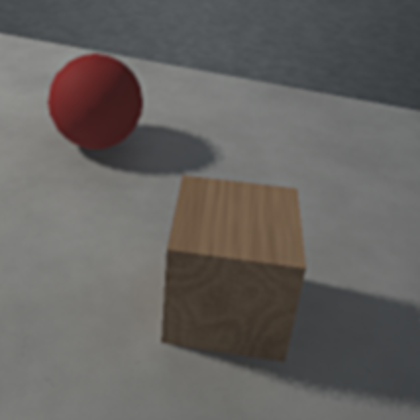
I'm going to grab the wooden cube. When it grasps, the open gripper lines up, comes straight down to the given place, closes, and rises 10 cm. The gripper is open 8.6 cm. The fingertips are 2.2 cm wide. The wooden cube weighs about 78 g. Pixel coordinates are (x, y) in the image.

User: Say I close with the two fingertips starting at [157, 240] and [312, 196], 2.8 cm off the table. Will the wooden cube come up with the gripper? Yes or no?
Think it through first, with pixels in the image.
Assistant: Way in: clear.
The fingers overlap it by 2.3 cm from their tips.
They meet a corner or a slope.
That's too steep for friction to hold.
Answer: No
